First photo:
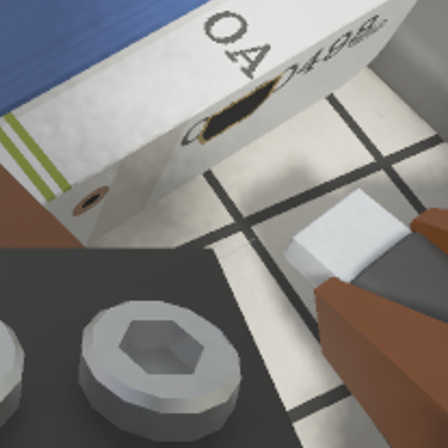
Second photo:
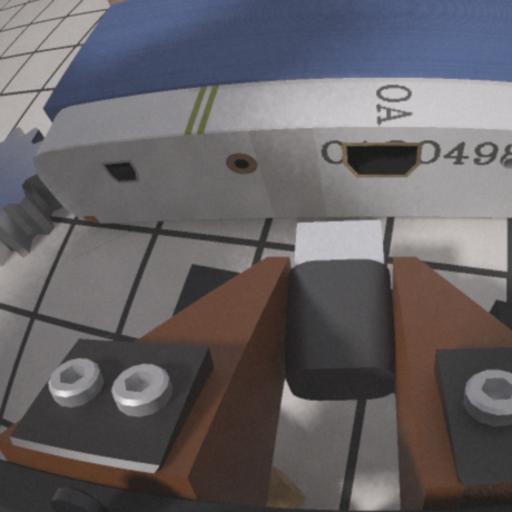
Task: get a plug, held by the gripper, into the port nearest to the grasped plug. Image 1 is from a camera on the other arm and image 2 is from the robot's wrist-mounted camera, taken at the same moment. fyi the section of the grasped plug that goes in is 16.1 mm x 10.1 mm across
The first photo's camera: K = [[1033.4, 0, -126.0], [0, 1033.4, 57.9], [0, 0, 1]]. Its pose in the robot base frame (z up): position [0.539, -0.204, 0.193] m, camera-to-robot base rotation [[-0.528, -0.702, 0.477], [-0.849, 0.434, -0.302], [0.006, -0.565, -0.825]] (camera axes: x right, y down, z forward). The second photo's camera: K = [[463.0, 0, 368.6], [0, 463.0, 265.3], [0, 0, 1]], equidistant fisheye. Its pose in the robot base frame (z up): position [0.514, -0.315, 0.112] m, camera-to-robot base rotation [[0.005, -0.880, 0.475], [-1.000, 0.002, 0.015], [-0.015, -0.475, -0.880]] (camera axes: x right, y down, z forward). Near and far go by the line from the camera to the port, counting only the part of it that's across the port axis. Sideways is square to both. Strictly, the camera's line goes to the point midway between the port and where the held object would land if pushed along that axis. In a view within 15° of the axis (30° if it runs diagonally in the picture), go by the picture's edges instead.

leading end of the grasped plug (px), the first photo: (317, 228)
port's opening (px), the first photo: (236, 112)
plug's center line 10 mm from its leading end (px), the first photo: (366, 270)
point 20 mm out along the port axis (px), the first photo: (314, 193)
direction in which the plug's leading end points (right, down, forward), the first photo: [-0.56, -0.60, 0.57]
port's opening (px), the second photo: (382, 160)
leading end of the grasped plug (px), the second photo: (340, 237)
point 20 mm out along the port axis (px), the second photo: (382, 229)
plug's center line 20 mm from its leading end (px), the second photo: (340, 325)
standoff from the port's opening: 26.0 mm
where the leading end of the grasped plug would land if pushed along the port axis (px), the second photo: (344, 142)
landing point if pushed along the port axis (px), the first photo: (211, 115)
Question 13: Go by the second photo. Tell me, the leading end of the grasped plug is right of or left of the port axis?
left
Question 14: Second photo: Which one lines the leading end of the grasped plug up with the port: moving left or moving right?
right
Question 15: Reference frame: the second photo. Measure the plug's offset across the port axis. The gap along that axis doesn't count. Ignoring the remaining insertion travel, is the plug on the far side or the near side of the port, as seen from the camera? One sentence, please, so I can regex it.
It is on the near side.
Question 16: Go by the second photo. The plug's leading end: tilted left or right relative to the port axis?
left
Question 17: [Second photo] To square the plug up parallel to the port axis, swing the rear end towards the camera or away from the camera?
away
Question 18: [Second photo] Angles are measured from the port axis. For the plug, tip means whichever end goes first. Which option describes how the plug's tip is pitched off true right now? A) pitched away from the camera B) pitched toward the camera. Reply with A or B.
A
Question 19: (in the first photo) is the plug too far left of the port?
yes
